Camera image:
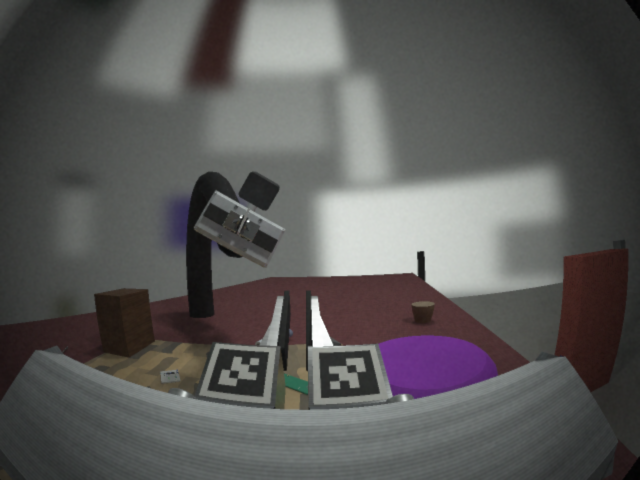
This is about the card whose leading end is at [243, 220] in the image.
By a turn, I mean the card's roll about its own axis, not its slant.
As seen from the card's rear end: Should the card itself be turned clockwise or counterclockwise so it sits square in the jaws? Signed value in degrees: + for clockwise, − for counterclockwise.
-5
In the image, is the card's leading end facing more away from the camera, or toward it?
toward
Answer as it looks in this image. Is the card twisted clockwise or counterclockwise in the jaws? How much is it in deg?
counterclockwise, 5°
